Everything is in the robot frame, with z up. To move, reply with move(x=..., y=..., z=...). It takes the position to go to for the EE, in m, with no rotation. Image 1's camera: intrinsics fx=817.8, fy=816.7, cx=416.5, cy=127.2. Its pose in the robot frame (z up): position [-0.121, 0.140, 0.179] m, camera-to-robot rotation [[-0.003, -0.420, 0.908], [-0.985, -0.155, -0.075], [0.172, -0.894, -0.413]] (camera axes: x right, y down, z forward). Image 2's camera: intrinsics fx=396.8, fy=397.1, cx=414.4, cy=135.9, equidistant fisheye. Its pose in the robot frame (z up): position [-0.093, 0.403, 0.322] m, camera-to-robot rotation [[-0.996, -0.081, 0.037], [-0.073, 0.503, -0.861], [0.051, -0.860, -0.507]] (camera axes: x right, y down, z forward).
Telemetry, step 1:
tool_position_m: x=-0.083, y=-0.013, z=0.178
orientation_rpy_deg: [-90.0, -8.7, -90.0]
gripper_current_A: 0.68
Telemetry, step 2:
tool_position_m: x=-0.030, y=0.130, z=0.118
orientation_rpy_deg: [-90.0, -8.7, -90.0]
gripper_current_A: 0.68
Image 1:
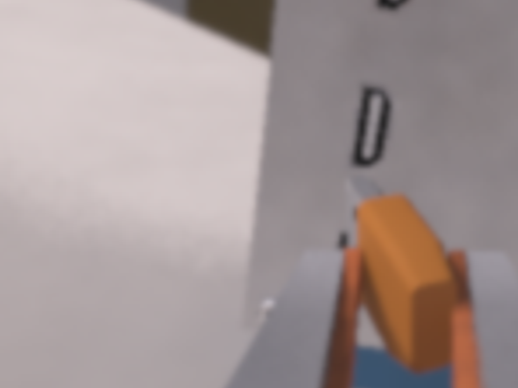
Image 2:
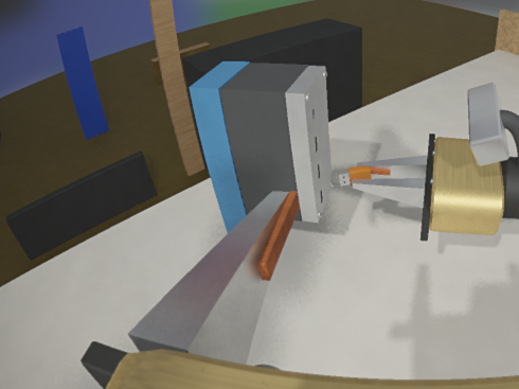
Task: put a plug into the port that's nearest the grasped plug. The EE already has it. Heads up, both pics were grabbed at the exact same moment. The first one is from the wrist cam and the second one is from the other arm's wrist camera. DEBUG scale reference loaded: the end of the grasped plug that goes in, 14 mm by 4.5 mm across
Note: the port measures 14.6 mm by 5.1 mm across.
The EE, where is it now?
x=-0.030, y=0.130, z=0.118
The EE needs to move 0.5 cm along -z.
move(x=-0.030, y=0.130, z=0.113)
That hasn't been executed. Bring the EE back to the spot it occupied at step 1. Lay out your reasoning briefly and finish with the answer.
Now at x=-0.030, y=0.130, z=0.118
Move by x=-0.053, y=-0.143, z=0.060
x: -0.030 - 0.053 = -0.083
y: 0.130 - 0.143 = -0.013
z: 0.118 + 0.060 = 0.178
So: move(x=-0.083, y=-0.013, z=0.178)
